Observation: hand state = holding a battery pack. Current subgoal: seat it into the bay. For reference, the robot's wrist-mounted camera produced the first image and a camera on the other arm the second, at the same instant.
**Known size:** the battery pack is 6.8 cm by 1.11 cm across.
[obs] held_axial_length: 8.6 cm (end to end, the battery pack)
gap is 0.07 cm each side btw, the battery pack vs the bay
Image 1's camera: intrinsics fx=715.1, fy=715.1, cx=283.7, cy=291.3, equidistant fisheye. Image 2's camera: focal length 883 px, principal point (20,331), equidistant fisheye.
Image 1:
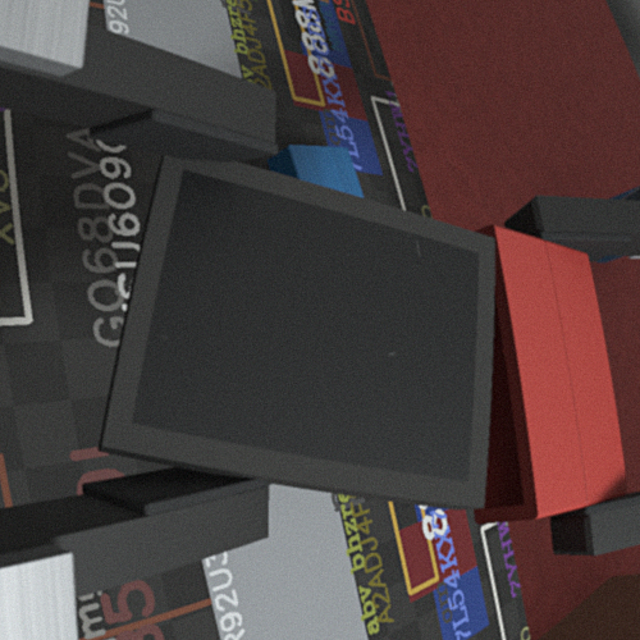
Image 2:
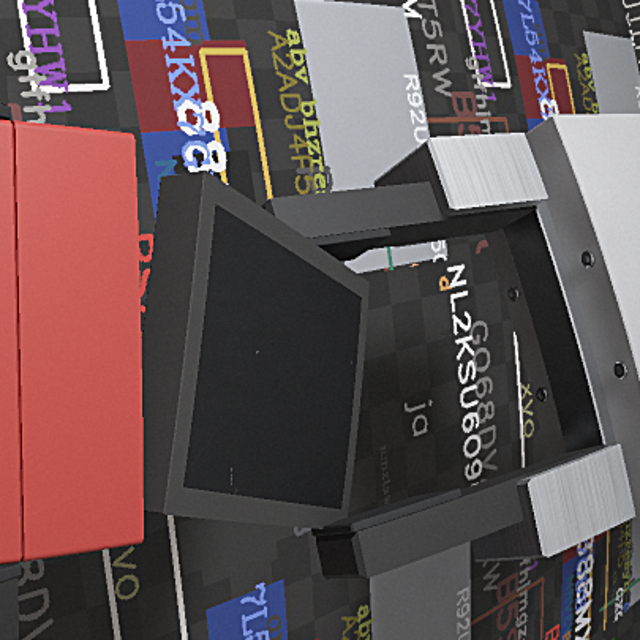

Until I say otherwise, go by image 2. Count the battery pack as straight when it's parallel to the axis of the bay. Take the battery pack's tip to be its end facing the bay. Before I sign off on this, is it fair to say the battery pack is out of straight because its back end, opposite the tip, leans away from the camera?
Yes
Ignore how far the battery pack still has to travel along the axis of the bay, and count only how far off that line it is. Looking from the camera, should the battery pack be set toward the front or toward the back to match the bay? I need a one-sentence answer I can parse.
It should be set toward the back.
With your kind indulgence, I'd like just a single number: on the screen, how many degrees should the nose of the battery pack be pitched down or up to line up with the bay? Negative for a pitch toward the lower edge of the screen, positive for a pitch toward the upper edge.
-13°
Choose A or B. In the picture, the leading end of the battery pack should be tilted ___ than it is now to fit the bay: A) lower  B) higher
A
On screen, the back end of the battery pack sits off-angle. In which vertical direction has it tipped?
Down
